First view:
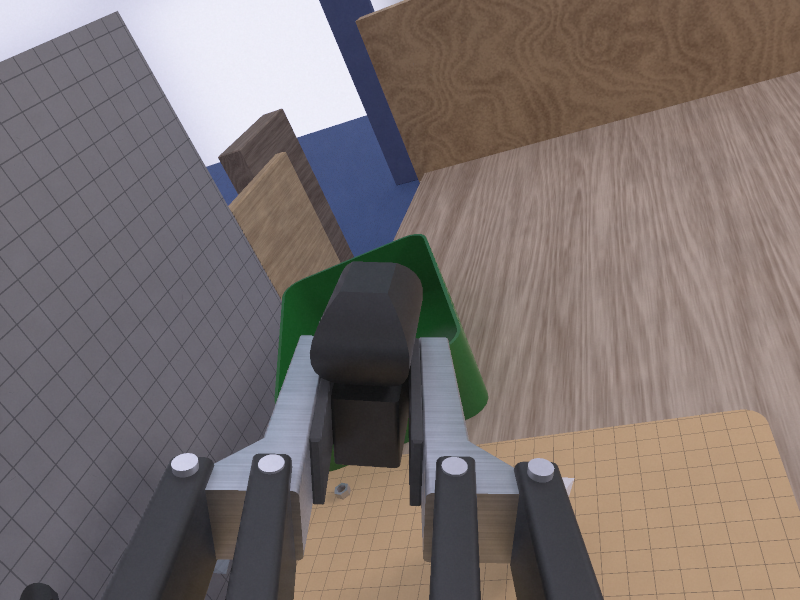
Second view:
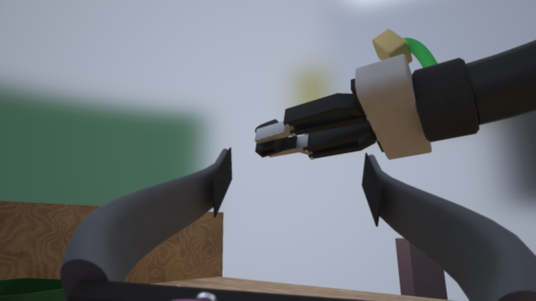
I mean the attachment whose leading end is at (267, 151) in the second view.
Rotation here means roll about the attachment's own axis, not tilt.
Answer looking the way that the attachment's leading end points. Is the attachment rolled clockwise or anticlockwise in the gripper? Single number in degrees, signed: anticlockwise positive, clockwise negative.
-6.3

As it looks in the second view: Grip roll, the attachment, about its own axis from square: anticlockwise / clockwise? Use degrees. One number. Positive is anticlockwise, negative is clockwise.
6.3

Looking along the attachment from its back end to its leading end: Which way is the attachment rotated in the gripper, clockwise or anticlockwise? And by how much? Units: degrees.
6.3 degrees clockwise
